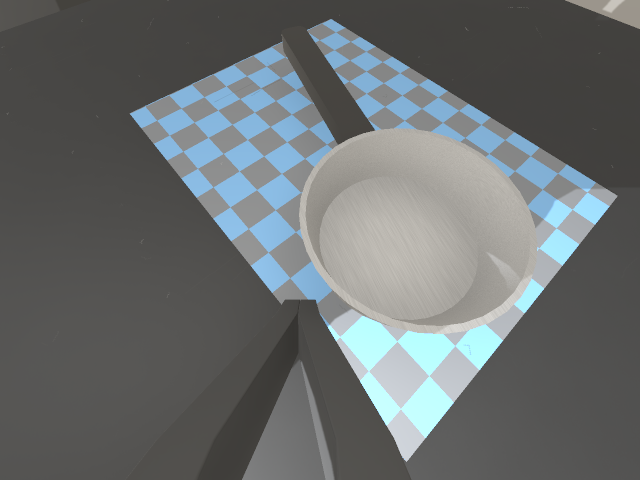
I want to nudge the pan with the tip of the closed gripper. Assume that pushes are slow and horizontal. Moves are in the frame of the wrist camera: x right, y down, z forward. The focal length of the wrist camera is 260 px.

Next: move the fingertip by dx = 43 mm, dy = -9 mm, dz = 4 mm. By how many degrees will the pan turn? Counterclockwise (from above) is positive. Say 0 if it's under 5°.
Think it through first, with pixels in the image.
The push goes from (300, 317) to (374, 300).
In the image, it goes mostly right.
The center of mass is at (391, 214). Projected to the push's height, it's at (390, 218).
The push's line passes below the center of mass.
Pushing right, below the center of mass, turns it counterclockwise.
Answer: 18
